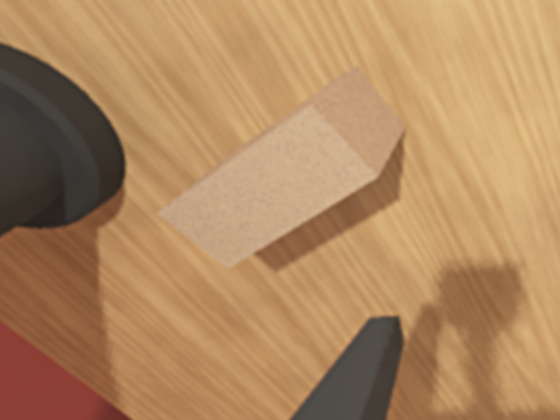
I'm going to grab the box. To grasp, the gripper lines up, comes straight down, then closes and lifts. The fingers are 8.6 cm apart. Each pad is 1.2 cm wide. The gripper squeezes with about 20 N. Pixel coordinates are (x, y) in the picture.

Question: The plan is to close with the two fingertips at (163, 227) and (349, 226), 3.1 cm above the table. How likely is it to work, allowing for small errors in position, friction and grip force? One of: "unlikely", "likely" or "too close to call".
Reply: unlikely
